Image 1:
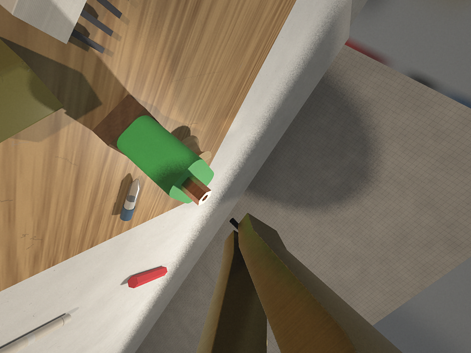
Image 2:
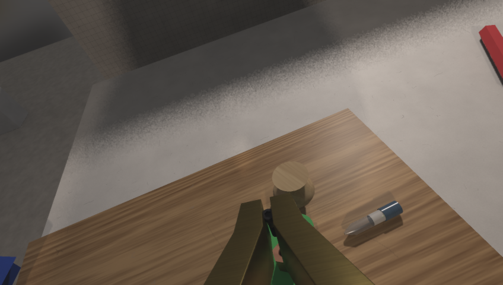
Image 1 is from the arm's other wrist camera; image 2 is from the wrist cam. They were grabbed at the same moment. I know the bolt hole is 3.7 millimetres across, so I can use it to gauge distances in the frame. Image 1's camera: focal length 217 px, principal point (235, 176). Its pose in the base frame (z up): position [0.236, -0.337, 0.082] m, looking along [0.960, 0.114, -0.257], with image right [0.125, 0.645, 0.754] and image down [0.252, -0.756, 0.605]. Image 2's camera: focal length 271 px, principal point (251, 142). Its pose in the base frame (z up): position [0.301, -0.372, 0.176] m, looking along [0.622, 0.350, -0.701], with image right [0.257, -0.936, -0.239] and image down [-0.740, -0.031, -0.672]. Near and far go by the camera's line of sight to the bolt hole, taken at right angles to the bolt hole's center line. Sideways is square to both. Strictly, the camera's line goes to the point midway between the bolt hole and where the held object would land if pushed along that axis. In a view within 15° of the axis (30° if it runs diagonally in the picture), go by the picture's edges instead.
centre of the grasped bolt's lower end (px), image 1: (231, 219)
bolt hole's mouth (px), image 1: (205, 198)
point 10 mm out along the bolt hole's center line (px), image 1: (218, 210)
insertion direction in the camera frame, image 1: [-0.75, -0.60, 0.26]
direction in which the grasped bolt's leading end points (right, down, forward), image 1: [-0.70, -0.63, 0.35]
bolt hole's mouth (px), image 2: (282, 252)
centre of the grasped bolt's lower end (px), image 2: (275, 233)
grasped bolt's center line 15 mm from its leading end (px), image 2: (270, 220)
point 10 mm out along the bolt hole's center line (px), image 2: (279, 243)
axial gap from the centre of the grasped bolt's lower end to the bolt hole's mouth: 17.9 mm
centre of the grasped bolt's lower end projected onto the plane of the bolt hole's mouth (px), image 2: (282, 250)
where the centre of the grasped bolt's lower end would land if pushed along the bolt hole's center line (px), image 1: (206, 197)
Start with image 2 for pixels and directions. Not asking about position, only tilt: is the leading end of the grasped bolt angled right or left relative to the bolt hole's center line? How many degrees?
0.4° left
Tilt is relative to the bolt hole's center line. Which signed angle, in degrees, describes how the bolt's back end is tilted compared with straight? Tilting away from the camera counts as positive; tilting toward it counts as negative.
-6.2°
